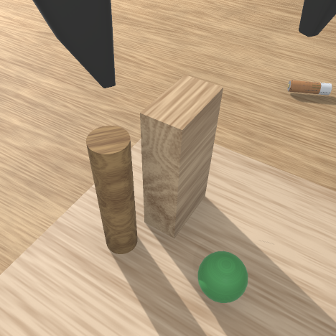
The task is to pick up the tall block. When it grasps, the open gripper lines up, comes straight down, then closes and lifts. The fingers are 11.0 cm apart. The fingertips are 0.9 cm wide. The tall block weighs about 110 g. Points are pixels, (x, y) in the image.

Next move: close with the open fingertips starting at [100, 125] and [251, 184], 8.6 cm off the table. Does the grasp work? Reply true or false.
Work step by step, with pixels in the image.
Way in: clear.
The fingers overlap it by 2.6 cm from their tips.
Width at the pads: 3.0 cm
Once gripped, the pads press on it head-on.
Weight: about 110 g
Center of mass: [179, 162], 2.3 cm horizontally from the middle of where it's gripped
The pads can hold that.
Answer: true
